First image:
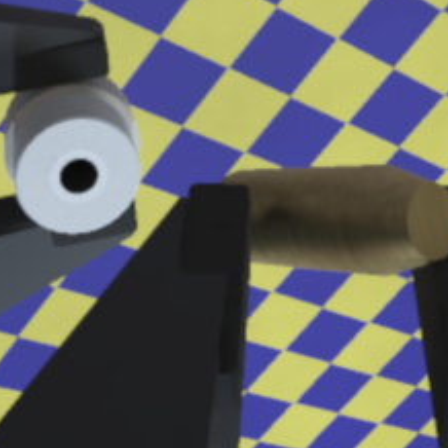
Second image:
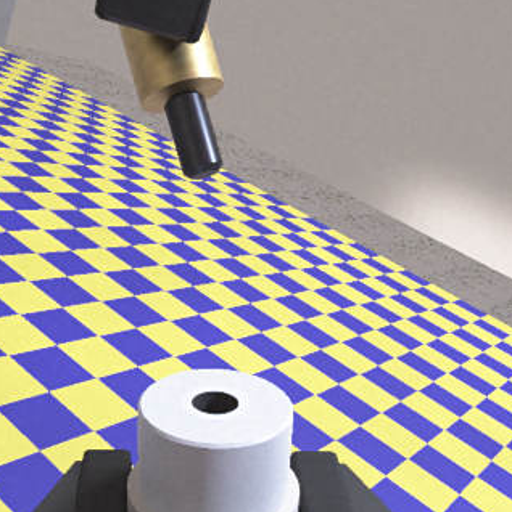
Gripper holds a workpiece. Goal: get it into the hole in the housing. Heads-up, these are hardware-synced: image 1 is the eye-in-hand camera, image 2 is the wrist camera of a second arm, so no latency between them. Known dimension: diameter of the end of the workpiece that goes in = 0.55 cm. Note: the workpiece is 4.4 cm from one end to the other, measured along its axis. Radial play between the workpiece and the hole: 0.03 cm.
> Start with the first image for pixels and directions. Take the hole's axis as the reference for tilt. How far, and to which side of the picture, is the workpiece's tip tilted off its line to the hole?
25.8° to the left
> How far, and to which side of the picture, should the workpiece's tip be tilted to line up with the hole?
25.8° to the right
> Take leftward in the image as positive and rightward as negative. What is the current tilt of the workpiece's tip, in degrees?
25.8°
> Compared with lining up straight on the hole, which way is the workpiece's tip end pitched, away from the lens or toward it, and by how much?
Away from the lens, 14.1°
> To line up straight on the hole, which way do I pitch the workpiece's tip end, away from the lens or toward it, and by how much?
Toward the lens, 14.1°
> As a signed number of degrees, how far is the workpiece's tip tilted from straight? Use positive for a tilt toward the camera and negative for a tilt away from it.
-14.1°
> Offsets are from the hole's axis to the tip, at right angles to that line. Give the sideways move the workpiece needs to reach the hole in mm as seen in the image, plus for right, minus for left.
-14.4 mm
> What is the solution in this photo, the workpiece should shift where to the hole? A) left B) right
A
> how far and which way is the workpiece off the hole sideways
14.4 mm right
